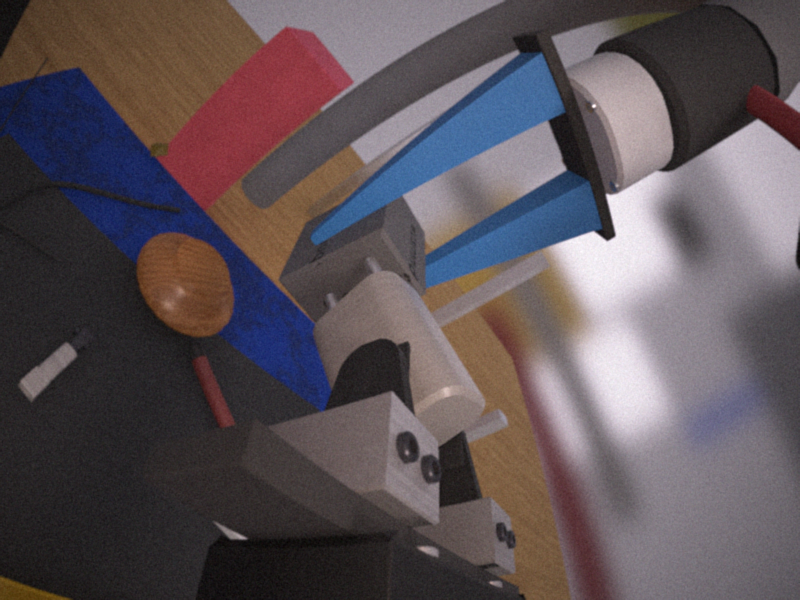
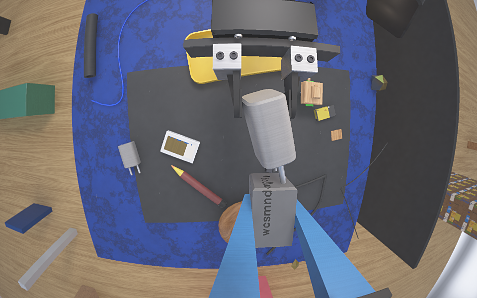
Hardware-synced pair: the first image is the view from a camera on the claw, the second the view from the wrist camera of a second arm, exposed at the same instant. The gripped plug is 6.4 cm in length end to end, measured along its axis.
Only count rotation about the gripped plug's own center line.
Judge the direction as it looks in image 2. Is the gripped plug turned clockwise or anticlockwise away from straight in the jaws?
anticlockwise
